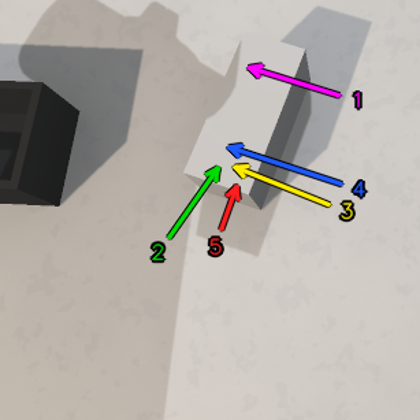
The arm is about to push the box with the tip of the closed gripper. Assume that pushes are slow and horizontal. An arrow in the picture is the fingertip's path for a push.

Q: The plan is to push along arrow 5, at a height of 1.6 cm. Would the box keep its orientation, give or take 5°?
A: Yes.
